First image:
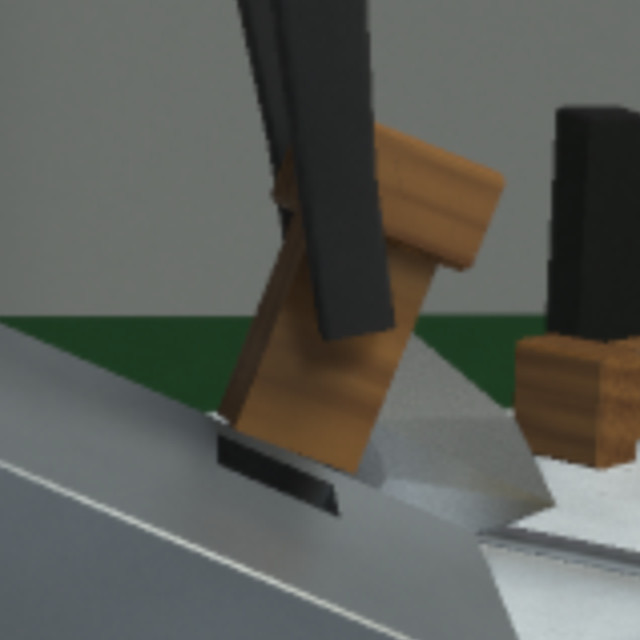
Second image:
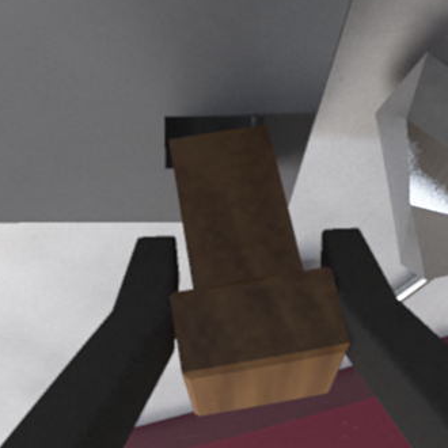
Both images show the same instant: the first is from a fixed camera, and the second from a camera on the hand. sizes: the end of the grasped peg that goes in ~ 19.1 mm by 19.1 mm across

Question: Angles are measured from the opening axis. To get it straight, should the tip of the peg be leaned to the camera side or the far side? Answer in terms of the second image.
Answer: Lean it 3° to the camera side.
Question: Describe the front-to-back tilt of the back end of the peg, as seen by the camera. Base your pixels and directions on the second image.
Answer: Leaning toward the camera
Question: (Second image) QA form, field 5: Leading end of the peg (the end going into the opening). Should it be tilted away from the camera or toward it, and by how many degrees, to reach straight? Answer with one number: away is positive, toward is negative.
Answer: -3°
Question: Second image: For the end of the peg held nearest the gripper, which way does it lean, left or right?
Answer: right
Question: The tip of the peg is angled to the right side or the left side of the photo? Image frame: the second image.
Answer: It is angled to the left side.
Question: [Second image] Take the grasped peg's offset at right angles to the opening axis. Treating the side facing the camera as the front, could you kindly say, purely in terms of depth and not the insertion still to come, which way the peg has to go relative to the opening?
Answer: Toward the back
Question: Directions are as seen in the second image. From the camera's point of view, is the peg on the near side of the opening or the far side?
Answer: The near side.
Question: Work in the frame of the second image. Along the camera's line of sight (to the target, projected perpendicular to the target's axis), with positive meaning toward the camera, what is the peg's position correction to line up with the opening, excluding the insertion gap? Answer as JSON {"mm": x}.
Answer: {"mm": -0.8}
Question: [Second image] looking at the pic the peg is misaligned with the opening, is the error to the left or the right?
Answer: to the right
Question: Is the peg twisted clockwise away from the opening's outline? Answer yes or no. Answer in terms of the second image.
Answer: No
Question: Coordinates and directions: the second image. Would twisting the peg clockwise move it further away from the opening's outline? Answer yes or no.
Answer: No
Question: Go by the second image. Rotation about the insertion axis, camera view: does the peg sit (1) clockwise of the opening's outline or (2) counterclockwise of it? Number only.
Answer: 2
